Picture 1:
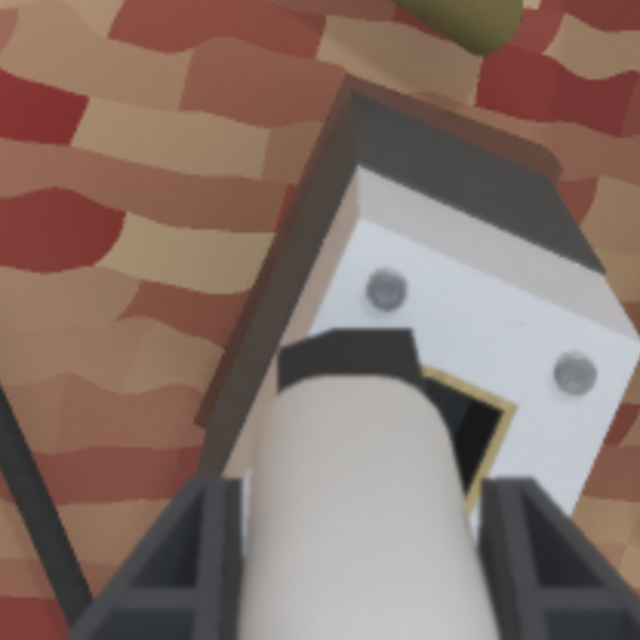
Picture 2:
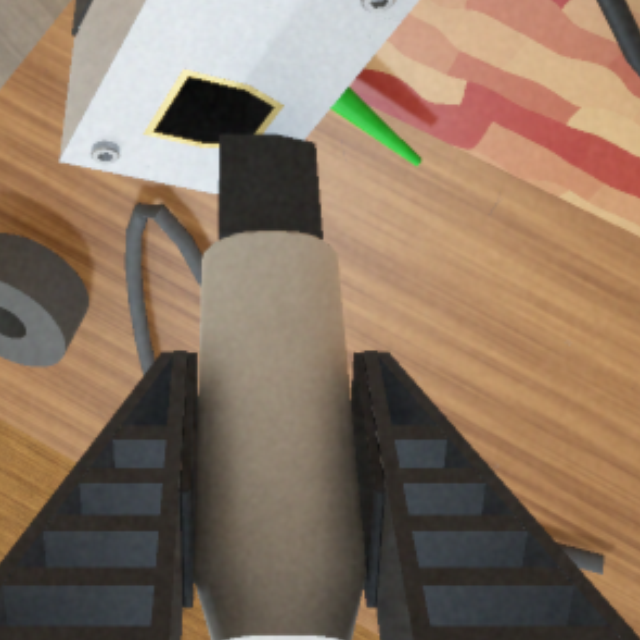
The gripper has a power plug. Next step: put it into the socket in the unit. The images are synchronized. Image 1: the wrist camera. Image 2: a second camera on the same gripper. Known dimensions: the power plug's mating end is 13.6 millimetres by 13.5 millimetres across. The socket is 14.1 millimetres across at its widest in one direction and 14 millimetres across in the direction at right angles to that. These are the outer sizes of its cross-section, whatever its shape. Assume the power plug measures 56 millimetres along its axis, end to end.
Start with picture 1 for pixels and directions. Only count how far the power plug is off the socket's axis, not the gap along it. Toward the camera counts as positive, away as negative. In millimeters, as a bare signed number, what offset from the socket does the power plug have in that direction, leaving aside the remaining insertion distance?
7
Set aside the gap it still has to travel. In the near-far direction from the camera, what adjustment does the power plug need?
Move it farther from the camera.
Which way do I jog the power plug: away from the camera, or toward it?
away
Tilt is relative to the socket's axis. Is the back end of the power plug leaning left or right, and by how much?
Right, 2°
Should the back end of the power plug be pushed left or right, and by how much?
Left, 2°
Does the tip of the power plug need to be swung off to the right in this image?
Yes.
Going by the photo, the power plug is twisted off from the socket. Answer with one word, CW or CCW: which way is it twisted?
CCW
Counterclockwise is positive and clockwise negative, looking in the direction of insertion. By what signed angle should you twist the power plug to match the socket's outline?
-24°
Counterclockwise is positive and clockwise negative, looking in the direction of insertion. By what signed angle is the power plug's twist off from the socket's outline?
+24°
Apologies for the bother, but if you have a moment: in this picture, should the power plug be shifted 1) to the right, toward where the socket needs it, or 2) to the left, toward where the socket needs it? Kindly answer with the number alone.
1
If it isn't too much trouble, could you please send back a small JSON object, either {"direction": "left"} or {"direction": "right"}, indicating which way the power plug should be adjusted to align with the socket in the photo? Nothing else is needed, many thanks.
{"direction": "right"}
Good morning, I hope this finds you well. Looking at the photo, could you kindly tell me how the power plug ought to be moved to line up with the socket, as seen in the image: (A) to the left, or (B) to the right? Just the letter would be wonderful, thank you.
B
